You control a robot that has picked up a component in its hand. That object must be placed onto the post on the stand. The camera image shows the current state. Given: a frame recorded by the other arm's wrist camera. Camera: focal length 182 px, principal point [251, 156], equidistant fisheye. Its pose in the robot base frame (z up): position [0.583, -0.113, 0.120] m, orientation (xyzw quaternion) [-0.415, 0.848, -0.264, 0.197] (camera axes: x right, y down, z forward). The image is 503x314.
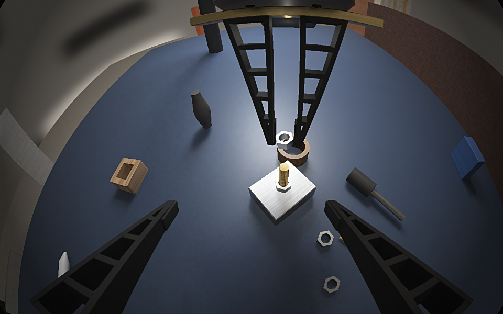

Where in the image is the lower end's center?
[285, 143]

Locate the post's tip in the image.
[284, 167]

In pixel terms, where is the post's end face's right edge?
[289, 167]

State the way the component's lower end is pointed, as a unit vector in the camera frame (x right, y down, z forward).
[0.24, 0.61, 0.76]

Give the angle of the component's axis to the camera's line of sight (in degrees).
42°

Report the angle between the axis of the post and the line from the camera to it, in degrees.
35°

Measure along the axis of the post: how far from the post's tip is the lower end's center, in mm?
3.3 mm

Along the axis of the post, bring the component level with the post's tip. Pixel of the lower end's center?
[284, 146]

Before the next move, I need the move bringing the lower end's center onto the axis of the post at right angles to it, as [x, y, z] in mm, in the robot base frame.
[-15.0, 14.2, 0.0]

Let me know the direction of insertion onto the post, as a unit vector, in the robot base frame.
[0.00, 0.00, -1.00]

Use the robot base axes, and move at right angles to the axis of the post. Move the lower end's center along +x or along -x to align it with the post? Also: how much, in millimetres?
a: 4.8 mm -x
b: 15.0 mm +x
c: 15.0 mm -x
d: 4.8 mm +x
c

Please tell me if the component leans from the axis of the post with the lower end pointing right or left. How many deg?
Right, 7°

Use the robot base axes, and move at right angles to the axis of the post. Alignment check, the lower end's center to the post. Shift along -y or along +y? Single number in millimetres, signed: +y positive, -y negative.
14.2

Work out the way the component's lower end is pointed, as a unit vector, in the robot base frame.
[-0.08, -0.09, -0.99]

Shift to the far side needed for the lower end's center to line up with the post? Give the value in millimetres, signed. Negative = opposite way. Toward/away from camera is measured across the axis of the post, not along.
-20.6
